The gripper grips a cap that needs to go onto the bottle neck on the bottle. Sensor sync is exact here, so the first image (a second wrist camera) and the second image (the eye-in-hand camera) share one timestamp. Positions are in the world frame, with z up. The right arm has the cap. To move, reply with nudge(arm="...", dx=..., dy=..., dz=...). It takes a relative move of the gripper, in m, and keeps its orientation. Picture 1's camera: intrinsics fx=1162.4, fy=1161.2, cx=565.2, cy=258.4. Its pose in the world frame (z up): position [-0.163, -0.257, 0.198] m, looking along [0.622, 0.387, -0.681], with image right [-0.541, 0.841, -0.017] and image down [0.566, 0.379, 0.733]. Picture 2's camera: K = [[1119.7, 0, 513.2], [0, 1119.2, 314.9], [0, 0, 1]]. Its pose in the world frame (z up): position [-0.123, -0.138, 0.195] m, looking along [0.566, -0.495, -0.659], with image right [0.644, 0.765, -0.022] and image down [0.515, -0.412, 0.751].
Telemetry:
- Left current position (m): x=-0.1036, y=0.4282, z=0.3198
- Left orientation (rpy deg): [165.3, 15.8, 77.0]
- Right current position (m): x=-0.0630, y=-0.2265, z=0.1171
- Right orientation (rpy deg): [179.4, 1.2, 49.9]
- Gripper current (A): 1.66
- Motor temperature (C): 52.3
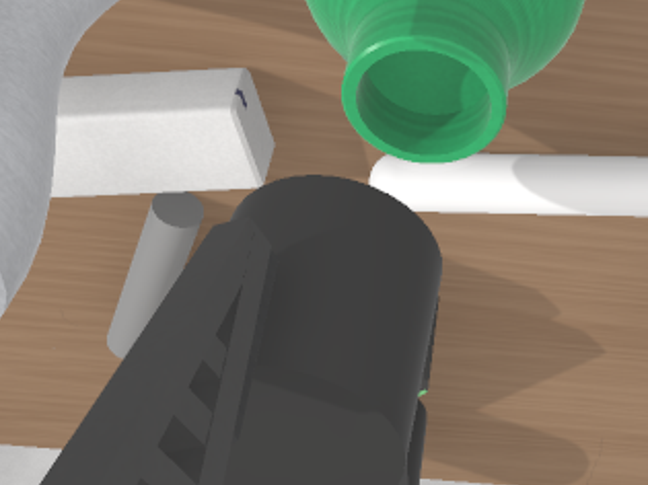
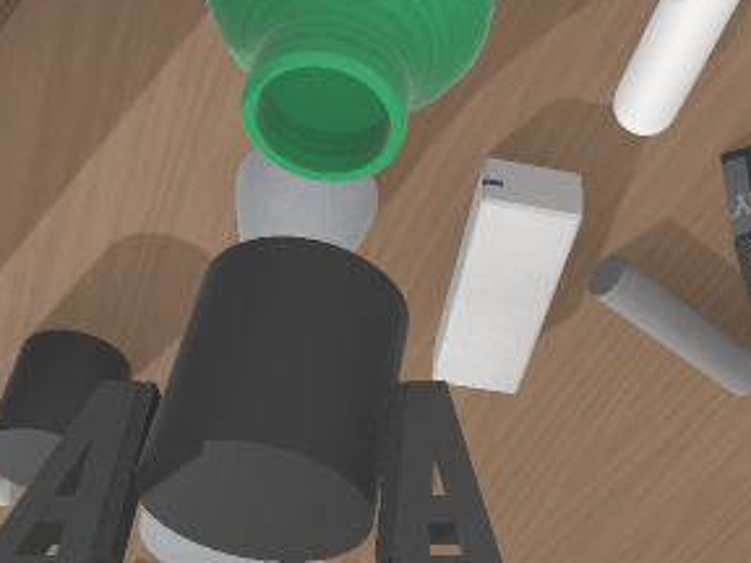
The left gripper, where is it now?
x=-0.1036, y=0.4282, z=0.3198
